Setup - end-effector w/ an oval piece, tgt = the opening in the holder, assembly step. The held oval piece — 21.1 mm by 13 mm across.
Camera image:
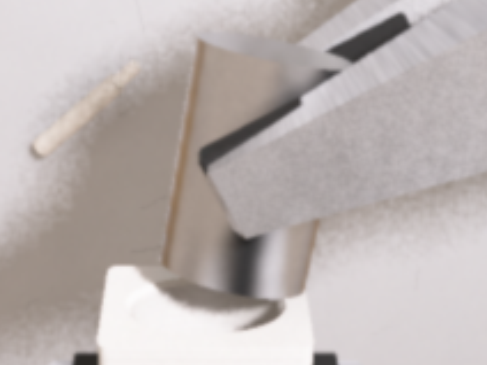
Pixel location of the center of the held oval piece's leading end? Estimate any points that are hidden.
(231, 273)
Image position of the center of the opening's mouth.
(205, 304)
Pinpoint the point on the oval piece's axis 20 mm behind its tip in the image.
(257, 140)
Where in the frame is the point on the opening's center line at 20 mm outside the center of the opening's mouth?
(205, 178)
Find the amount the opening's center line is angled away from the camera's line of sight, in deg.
57
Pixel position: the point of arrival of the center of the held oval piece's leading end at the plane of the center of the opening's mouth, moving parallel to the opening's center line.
(231, 296)
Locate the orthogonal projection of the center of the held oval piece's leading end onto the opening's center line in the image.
(205, 281)
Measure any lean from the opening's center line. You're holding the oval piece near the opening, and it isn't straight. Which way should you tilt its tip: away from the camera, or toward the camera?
away
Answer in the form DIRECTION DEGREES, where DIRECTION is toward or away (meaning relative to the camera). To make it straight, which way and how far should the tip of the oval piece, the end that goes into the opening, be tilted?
away 7
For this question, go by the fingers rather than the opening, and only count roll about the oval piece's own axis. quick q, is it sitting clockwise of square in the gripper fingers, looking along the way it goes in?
yes
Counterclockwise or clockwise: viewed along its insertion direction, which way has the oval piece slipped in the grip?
It has slipped clockwise in the grip.
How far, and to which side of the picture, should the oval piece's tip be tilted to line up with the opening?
9° to the right
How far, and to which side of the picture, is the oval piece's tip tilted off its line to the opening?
9° to the left
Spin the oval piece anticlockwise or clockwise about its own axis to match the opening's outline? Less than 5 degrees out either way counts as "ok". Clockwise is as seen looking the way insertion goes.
anticlockwise
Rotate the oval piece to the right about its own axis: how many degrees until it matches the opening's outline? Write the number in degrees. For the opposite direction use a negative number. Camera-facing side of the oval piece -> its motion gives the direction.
+13
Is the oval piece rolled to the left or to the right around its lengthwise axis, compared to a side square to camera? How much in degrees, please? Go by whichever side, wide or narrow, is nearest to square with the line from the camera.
6 degrees left
